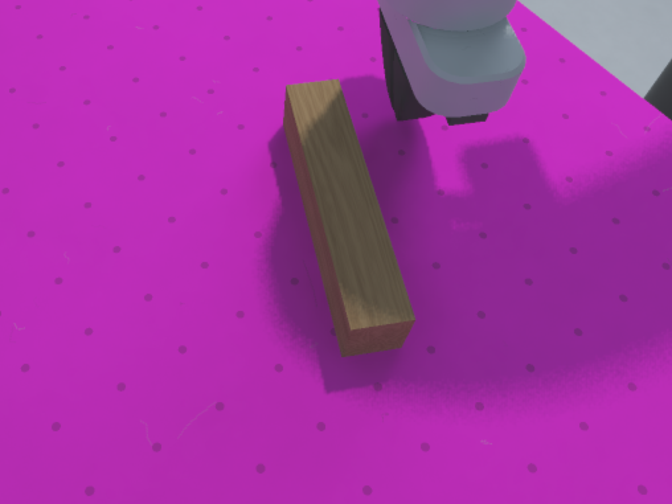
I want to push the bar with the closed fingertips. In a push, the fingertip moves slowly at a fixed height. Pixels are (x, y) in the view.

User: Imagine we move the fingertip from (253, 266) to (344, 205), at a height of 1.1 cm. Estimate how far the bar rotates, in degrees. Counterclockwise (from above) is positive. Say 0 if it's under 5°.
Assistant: 0
